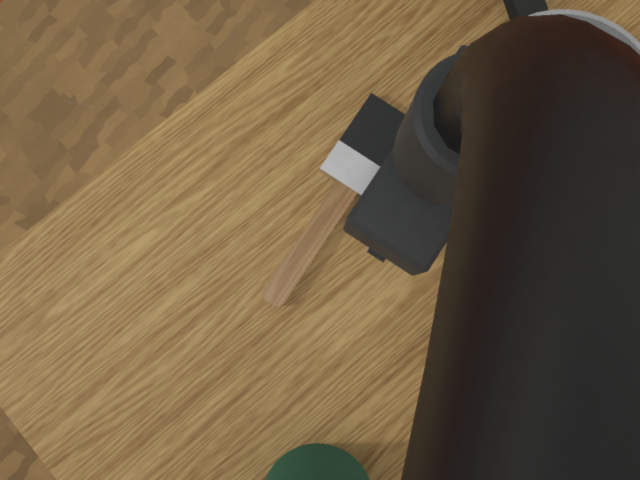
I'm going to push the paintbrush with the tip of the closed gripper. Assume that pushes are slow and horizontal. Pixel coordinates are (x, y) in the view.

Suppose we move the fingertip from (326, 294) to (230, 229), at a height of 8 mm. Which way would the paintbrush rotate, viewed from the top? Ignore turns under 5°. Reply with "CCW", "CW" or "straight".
CW
